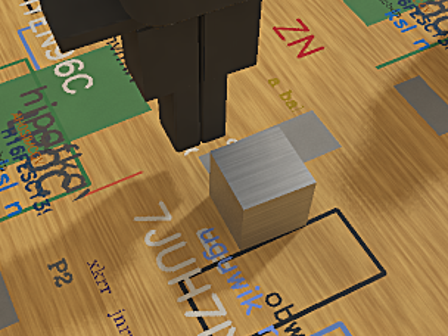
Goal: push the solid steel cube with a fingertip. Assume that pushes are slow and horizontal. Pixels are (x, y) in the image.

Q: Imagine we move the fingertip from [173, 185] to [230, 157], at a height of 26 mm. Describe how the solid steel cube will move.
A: It slides, and turns clockwise by about 20° (seen from above).
